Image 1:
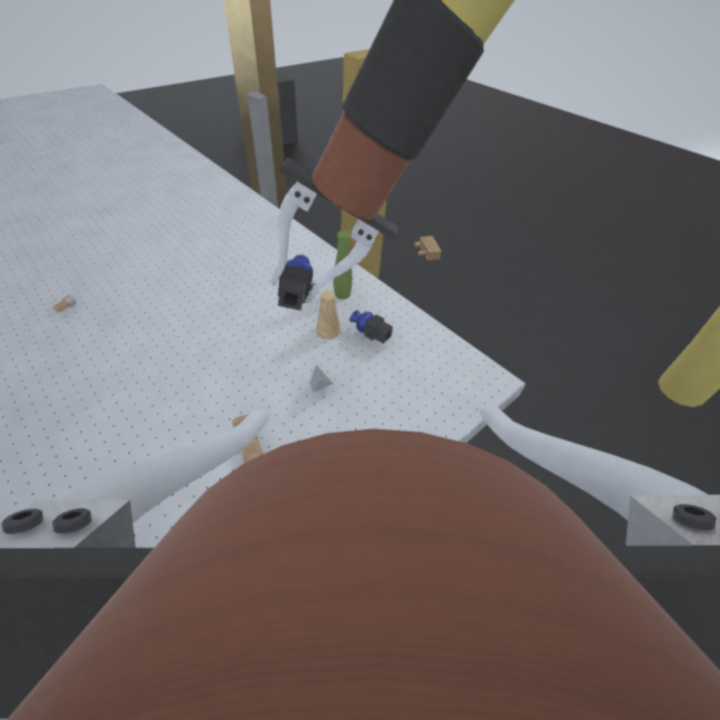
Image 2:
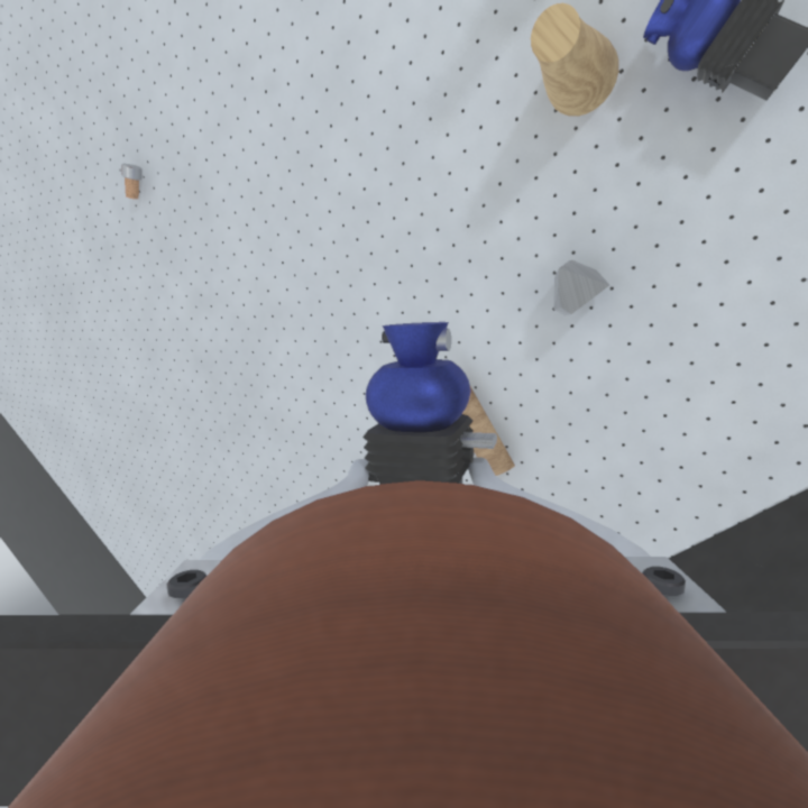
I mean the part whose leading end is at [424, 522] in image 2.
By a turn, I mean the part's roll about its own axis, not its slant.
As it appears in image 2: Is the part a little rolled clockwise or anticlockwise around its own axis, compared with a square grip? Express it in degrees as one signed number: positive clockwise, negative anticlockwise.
18

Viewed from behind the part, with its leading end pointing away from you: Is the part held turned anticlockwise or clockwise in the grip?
clockwise

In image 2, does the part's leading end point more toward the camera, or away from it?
away

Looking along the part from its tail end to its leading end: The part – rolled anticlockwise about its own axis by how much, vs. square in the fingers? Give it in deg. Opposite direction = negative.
-18
